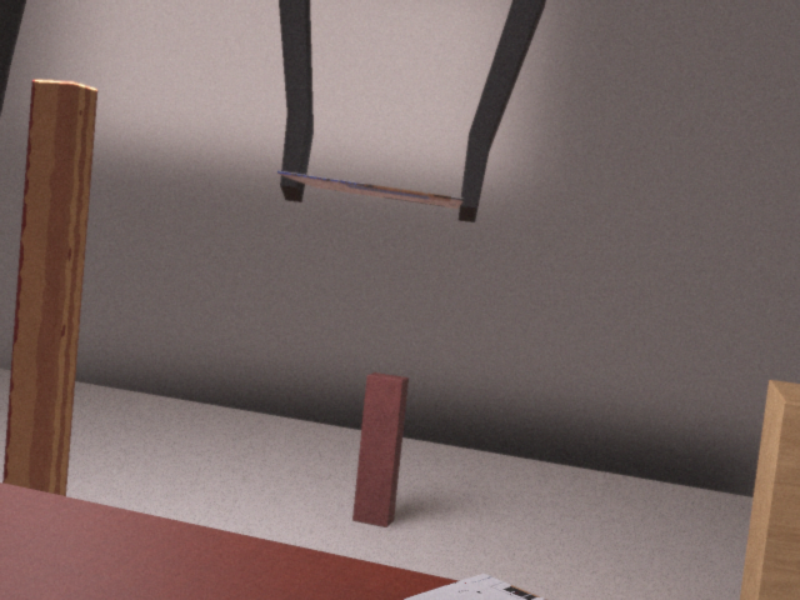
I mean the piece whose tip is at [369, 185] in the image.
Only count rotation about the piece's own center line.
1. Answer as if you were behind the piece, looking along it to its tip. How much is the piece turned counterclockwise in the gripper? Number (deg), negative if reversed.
2

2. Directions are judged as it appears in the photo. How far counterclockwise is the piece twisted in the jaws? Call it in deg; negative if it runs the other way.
-2

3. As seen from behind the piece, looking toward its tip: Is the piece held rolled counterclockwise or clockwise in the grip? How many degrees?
counterclockwise, 2 deg
